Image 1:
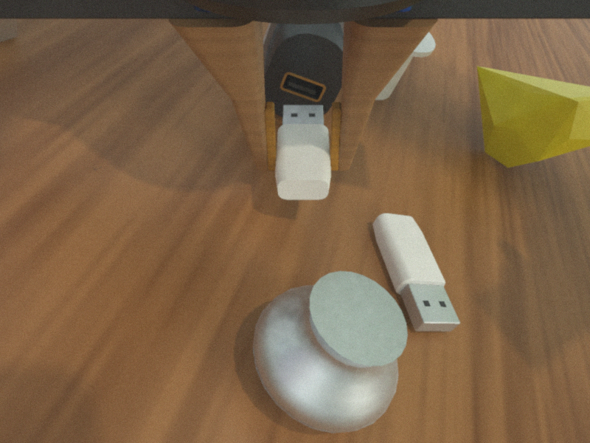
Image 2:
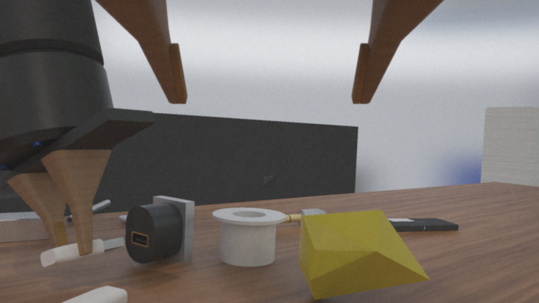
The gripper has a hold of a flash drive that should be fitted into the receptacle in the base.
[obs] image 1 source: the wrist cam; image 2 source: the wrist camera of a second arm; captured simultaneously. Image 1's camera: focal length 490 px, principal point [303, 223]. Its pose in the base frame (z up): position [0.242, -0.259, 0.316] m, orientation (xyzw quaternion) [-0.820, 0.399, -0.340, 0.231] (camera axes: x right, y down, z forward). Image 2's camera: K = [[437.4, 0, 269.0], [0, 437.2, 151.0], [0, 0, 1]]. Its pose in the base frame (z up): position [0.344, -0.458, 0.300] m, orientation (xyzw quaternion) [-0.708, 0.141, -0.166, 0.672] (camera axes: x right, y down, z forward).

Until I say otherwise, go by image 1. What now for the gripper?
Roll the flash drive 22 degrees clockwise, as seen from its tail end. Then guide it straight in.
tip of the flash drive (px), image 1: [303, 111]
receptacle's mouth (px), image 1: [303, 87]
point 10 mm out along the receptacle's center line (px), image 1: [303, 104]
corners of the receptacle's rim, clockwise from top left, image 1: [287, 73], [324, 87], [317, 100], [282, 87]
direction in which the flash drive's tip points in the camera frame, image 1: [0.00, -0.71, 0.70]
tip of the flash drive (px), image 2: [117, 243]
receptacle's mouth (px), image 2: [139, 239]
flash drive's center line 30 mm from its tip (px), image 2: [61, 255]
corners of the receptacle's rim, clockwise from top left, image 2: [132, 232], [147, 236], [147, 246], [132, 241]
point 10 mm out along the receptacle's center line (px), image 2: [124, 242]
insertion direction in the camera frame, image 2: [0.59, -0.01, 0.81]
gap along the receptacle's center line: 14.0 mm
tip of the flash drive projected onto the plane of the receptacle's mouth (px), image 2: [139, 239]
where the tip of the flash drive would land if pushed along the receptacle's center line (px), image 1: [303, 87]
